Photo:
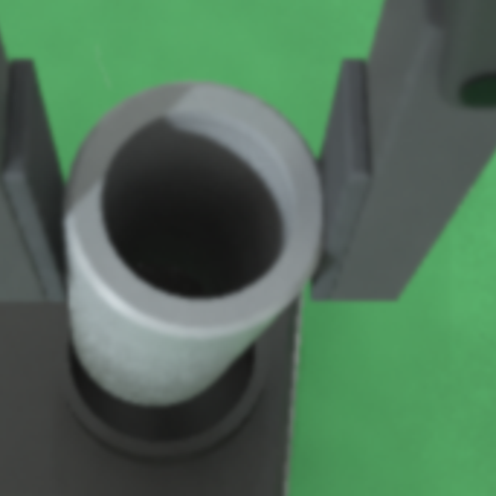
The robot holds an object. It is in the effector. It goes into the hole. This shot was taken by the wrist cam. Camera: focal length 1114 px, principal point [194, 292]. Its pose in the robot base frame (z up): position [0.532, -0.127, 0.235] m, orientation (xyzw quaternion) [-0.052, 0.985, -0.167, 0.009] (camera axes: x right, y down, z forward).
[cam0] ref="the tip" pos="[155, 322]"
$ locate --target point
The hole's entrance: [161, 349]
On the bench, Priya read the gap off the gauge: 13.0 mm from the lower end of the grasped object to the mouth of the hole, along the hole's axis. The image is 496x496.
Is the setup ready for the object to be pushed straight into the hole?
Not yet. Tilt the object's rear end 5° left and 8° to the far side, pivoting on its tip. Then slide it straight in.
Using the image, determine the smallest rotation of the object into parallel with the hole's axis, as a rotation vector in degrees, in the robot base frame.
[7, 6, 0]
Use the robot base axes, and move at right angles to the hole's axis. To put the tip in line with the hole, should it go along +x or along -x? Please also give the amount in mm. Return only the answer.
-x, 1 mm
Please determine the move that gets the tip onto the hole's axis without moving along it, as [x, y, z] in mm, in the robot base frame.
[-0.9, 0.9, 0.0]
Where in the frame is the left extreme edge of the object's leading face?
[71, 329]
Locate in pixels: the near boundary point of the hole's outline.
[171, 441]
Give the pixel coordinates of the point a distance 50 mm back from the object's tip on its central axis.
[179, 255]
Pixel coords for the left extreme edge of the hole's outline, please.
[68, 359]
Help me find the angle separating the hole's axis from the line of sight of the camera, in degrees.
16°
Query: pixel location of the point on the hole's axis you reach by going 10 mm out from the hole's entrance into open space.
[160, 333]
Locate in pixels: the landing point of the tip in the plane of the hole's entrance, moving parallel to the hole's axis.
[157, 344]
